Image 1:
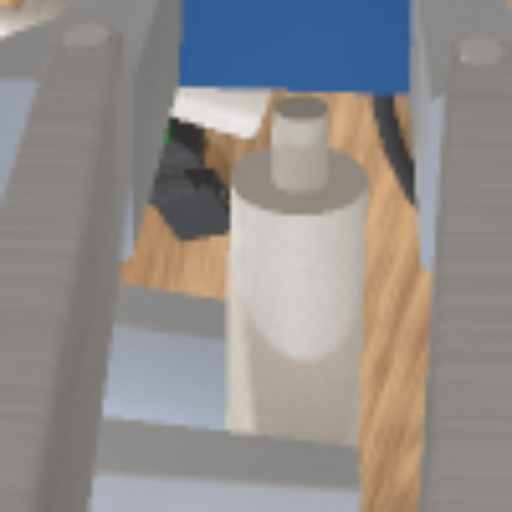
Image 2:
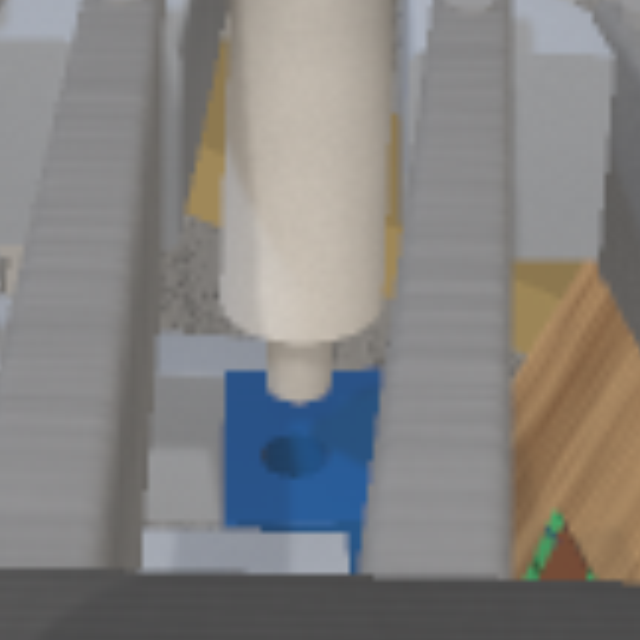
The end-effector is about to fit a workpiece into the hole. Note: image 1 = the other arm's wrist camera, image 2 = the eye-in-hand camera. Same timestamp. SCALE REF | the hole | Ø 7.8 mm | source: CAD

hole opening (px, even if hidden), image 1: (275, 63)
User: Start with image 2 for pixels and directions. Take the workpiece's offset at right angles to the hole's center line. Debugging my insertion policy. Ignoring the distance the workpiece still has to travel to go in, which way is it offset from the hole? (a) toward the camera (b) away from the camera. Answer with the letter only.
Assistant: b
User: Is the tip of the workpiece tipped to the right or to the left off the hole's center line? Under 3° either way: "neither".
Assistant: neither
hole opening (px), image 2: (295, 455)
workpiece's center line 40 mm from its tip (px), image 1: (294, 376)
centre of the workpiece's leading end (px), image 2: (298, 384)
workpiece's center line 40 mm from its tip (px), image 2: (311, 41)
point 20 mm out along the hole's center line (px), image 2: (301, 284)
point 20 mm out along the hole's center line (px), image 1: (272, 203)
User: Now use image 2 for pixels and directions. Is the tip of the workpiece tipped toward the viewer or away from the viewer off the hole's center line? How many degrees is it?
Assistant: 0°
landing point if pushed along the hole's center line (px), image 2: (296, 436)
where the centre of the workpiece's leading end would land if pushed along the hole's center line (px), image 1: (302, 63)
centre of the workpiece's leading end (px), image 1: (301, 107)
